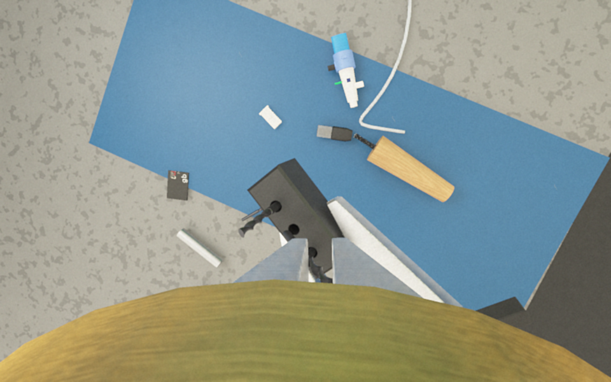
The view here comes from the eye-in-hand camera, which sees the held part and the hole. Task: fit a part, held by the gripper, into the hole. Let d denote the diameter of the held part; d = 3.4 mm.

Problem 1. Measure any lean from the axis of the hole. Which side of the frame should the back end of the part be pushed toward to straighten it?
Left
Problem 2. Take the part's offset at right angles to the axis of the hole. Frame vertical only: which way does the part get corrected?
Toward the bottom
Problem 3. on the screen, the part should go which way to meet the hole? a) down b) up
a
